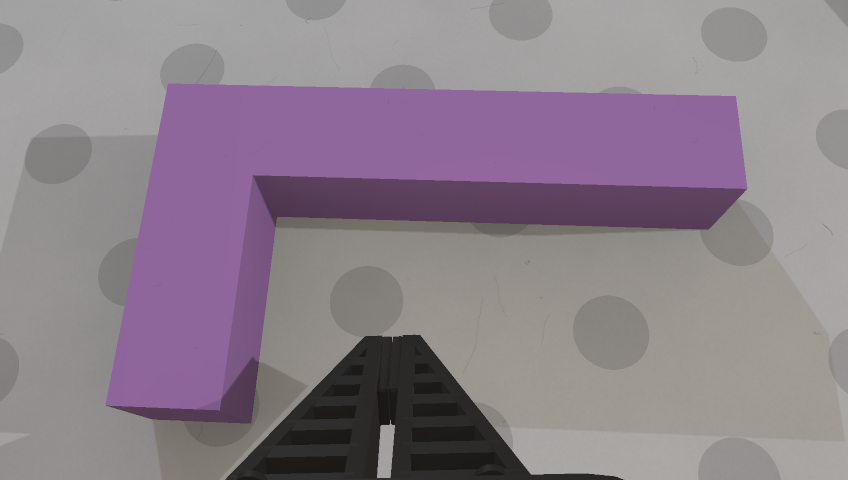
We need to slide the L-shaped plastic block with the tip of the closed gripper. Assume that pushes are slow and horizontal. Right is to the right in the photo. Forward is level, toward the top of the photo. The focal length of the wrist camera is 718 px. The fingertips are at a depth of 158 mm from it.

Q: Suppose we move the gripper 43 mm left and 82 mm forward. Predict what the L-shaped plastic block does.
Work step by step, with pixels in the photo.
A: The push goes from [393, 352] to [233, 43].
In the photo, it goes mostly up.
The center of mass is at [380, 196]. Projected to the push's height, it's at [377, 186].
The push's line passes left of the center of mass.
Pushing up, left of the center of mass, turns it clockwise.
Answer: It slides, and turns clockwise by about 30° (seen from above).
